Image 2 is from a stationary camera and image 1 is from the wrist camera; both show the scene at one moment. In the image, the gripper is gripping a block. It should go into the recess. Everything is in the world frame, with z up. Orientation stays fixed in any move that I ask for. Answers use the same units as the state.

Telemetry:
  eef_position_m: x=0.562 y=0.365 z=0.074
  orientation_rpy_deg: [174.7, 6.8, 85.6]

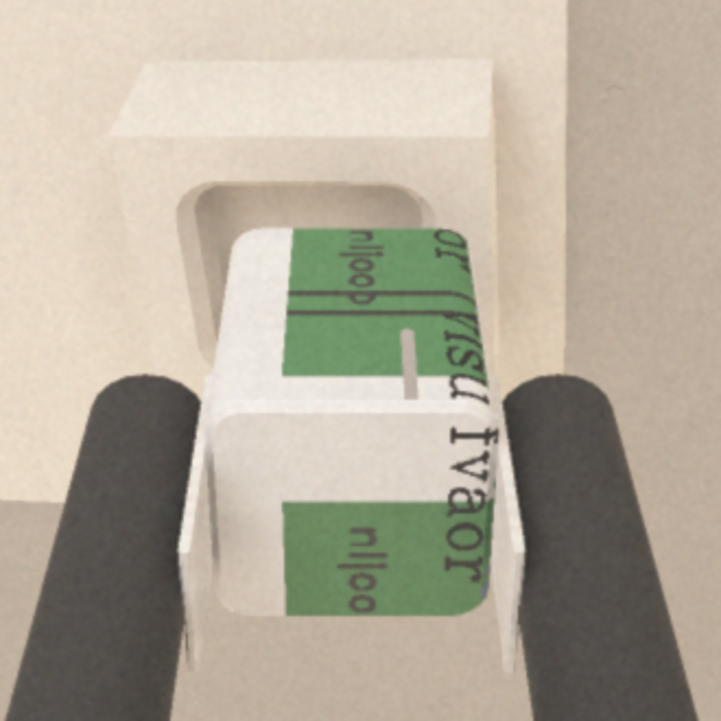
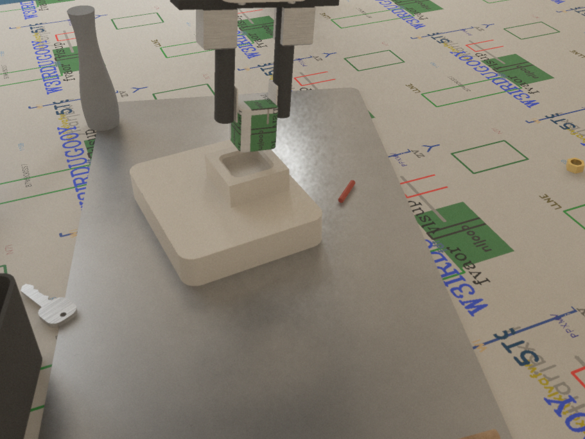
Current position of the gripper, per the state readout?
x=0.562 y=0.365 z=0.074
